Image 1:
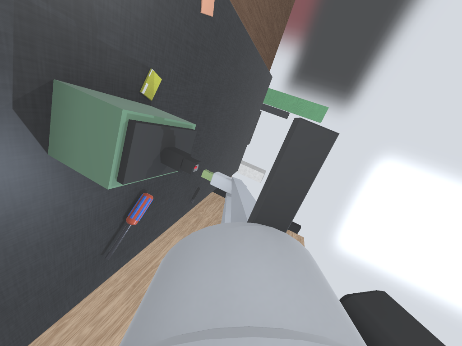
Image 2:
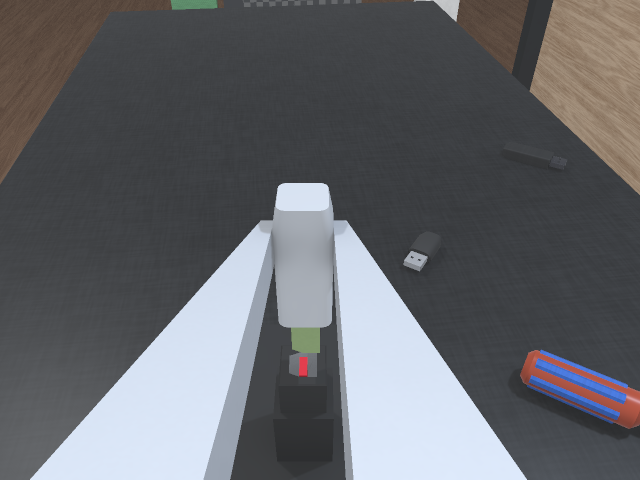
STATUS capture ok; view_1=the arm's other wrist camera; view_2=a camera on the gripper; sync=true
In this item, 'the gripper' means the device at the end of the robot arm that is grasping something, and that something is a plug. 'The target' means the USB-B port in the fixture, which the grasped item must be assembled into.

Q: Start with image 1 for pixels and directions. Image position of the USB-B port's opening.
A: [196, 168]

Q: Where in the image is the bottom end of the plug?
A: [203, 172]

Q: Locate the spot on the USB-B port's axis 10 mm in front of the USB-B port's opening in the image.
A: [204, 171]

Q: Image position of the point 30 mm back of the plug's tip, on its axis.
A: [229, 185]

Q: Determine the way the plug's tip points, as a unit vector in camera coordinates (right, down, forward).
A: [-0.89, -0.41, 0.22]

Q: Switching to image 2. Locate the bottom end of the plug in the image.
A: [306, 341]

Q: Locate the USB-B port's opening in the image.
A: [303, 364]

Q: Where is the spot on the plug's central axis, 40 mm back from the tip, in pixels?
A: [303, 220]

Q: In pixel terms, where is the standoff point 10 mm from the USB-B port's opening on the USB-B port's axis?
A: [302, 340]

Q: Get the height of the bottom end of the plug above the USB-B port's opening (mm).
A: 10 mm

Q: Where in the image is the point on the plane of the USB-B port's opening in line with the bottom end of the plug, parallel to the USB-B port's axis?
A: [306, 364]

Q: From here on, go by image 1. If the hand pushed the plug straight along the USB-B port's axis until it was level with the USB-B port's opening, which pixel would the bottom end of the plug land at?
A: [195, 168]

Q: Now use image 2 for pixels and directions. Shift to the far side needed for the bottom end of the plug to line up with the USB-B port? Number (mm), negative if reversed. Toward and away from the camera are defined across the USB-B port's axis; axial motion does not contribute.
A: 0

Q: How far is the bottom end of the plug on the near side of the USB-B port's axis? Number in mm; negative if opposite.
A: 0

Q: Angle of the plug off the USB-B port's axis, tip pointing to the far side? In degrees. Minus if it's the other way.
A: 0

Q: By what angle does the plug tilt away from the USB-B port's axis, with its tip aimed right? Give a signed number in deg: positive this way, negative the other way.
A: 0

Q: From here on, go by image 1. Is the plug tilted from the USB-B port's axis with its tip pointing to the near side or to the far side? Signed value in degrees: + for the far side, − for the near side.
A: 0
